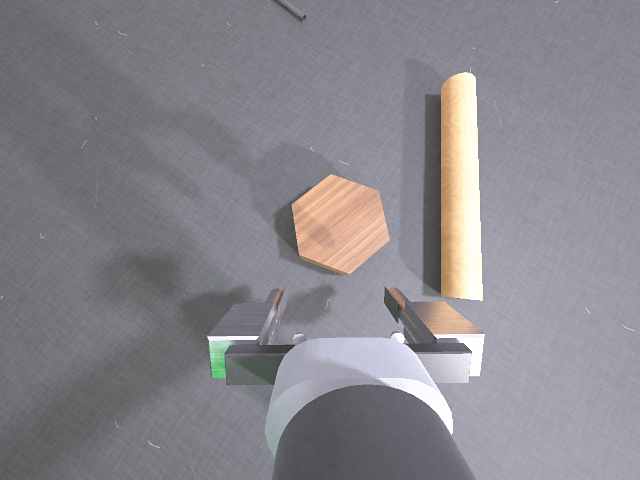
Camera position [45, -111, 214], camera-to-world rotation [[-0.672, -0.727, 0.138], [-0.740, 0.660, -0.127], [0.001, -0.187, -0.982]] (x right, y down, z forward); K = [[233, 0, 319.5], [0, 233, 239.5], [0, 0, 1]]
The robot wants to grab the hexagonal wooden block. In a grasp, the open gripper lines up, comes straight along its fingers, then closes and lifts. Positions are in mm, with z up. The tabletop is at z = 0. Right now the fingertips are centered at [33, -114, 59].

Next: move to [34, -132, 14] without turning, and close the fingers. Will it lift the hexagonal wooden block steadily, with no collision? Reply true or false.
false

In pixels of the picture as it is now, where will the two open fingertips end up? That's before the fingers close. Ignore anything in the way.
[309, 277] and [384, 276]

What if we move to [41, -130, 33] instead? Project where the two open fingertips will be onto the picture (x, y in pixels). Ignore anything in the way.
[300, 272] and [382, 271]

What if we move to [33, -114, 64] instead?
[285, 295] and [386, 295]

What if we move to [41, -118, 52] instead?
[285, 281] and [377, 281]

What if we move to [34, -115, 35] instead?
[291, 291] and [375, 290]

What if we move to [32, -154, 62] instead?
[333, 254] and [430, 254]

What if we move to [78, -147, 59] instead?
[279, 211] and [371, 211]

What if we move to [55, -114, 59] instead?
[264, 270] and [360, 269]

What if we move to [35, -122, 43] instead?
[296, 285] and [383, 284]
